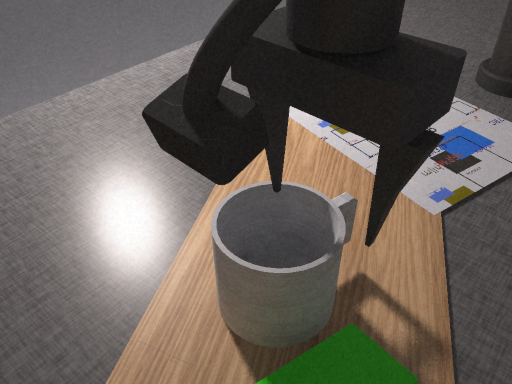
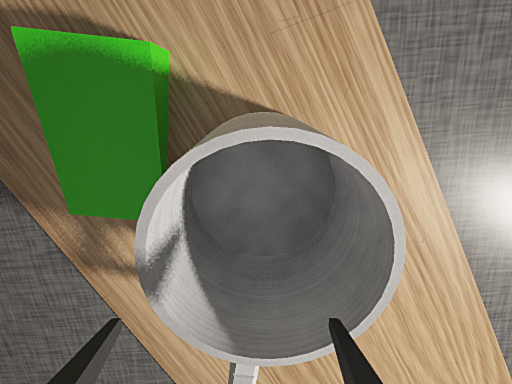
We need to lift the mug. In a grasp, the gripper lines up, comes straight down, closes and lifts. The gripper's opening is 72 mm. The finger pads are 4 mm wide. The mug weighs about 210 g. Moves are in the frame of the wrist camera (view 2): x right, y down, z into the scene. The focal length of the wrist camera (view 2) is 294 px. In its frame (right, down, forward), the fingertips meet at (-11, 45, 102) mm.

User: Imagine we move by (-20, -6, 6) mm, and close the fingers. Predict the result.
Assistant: It's held firmly, and lifts cleanly.

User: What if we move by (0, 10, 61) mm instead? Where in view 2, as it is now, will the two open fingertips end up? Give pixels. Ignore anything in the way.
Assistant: (172, 291) and (301, 291)

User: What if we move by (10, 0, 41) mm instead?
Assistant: (181, 284) and (328, 284)

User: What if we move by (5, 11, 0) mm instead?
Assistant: (136, 354) and (343, 354)
